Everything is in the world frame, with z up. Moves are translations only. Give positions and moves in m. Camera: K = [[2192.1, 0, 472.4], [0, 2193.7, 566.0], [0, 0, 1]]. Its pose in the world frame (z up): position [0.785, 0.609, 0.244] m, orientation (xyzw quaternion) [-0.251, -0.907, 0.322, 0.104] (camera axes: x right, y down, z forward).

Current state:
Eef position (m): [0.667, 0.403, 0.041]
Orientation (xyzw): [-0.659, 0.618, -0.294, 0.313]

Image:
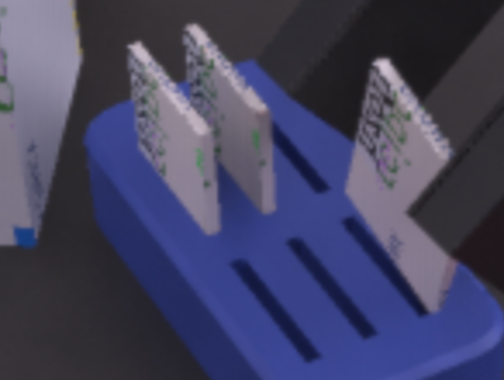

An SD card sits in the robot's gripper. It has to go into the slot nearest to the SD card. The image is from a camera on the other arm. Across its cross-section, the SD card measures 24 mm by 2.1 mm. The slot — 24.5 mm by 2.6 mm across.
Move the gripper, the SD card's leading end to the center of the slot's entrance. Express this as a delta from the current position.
[0.001, -0.001, -0.004]
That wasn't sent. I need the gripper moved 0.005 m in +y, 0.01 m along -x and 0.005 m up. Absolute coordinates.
[0.657, 0.408, 0.046]
